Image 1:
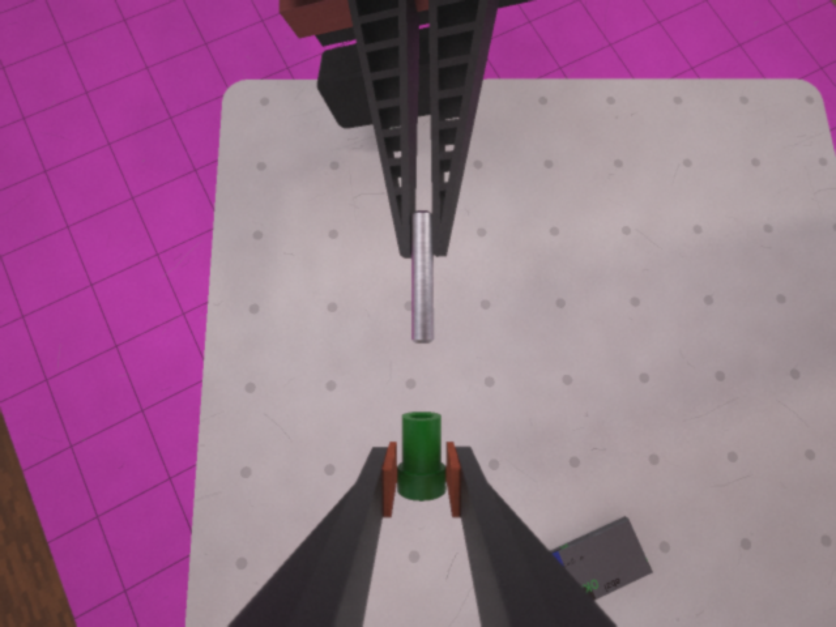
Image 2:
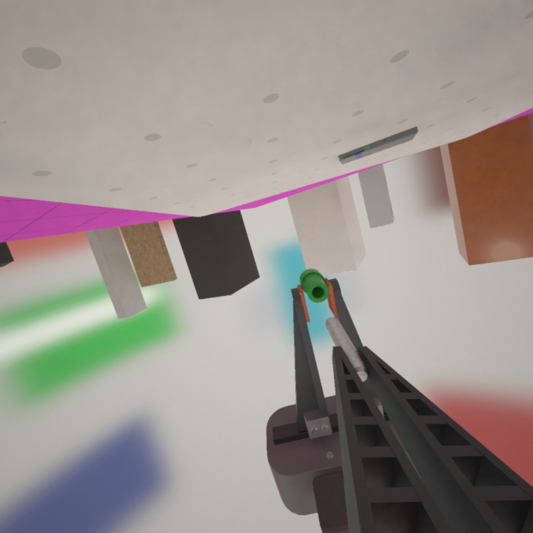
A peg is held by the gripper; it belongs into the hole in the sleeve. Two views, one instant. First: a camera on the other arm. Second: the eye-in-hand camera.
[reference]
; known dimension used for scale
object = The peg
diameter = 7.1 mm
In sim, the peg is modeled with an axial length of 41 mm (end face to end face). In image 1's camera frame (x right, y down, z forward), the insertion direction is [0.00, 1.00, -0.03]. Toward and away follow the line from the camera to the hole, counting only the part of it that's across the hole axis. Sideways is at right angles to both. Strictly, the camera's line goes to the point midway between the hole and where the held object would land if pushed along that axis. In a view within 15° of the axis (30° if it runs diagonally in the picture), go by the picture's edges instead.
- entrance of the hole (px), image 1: x=421, y=415
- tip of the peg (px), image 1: x=422, y=343
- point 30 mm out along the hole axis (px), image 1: x=421, y=323
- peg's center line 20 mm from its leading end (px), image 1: x=422, y=278
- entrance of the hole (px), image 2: x=318, y=292
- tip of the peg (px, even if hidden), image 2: x=331, y=322
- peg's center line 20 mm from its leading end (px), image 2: x=343, y=344
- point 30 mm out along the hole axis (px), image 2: x=331, y=315
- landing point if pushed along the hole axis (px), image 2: x=321, y=303
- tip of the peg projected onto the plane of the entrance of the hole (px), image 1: x=422, y=420
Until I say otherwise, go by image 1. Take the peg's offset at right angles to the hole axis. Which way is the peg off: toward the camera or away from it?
Toward the camera, 7.1 mm.
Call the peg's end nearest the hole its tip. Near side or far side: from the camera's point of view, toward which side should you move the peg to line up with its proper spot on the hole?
Far side
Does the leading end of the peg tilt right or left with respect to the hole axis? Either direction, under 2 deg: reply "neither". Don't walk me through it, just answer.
neither
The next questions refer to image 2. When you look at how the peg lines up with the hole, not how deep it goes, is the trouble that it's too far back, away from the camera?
Yes
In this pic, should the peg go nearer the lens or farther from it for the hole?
Nearer
